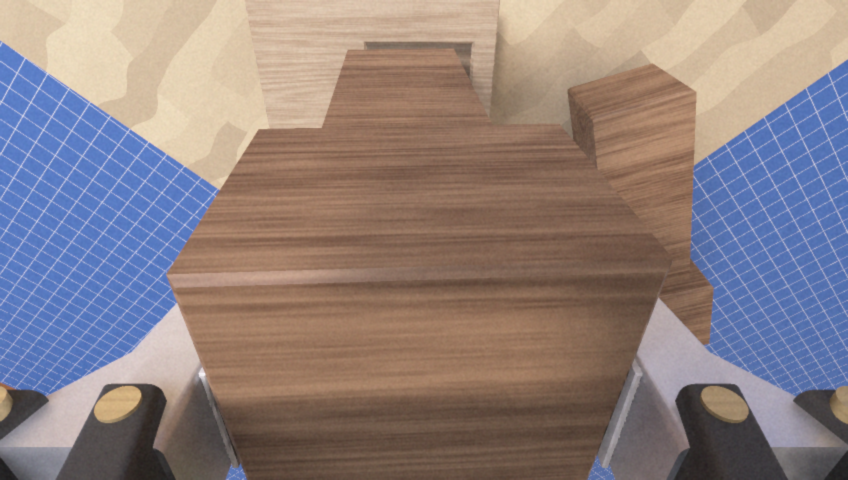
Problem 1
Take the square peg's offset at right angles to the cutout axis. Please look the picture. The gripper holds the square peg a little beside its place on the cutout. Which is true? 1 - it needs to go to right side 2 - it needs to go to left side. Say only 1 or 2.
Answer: 1
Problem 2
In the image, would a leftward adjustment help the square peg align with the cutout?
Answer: No
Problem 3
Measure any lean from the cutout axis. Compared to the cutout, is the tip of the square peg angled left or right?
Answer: Left.
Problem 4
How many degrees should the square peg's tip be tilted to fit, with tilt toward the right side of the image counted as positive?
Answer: 3°
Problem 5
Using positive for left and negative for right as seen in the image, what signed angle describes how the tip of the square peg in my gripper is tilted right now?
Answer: 3°
